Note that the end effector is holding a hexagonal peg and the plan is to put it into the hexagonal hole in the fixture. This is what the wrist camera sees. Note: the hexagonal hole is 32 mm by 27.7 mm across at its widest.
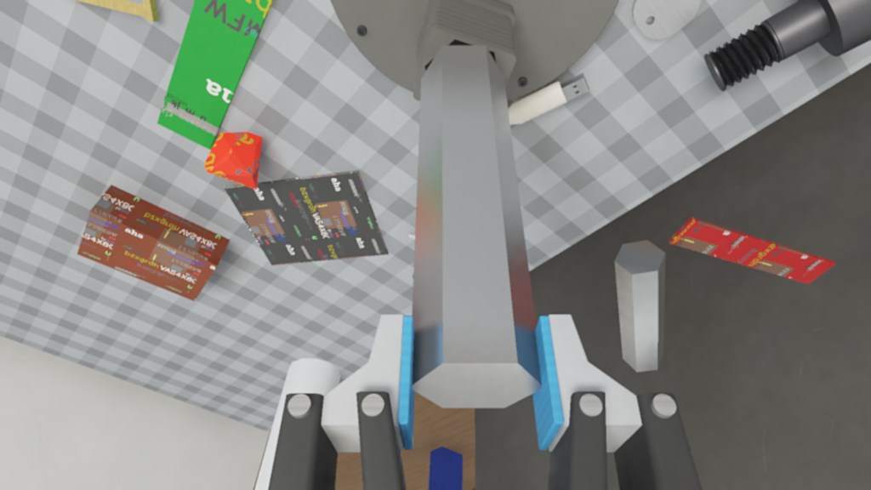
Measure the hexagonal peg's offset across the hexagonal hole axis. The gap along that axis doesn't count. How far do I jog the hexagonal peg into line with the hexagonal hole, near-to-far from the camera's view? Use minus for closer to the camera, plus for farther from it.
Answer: +4.3 mm
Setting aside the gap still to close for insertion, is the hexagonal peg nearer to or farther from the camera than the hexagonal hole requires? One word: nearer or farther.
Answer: nearer
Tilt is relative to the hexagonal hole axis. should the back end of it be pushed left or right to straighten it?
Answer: left
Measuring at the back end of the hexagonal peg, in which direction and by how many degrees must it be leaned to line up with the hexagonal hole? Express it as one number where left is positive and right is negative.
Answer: +2°
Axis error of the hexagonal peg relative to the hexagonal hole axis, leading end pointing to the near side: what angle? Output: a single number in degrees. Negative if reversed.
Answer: 7
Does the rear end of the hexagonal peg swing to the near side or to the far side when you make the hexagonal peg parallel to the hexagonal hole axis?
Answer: Near side
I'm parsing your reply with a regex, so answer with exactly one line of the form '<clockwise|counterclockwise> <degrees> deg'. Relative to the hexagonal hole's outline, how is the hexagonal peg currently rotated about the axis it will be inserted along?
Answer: counterclockwise 17 deg
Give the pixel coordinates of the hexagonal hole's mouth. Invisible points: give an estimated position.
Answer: (463, 78)
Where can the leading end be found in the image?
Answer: (462, 78)
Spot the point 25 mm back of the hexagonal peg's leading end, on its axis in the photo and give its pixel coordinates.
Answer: (464, 120)
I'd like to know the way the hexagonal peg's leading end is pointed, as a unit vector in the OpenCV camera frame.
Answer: [0.00, -0.80, 0.60]
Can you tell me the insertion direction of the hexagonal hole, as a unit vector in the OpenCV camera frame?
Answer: [0.04, -0.72, 0.70]
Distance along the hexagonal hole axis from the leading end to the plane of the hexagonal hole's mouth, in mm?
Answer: 8.8 mm
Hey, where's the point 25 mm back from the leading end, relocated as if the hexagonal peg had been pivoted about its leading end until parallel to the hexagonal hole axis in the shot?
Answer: (461, 113)
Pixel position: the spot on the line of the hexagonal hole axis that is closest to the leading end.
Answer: (462, 89)
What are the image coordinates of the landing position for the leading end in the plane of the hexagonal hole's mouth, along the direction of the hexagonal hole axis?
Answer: (462, 68)
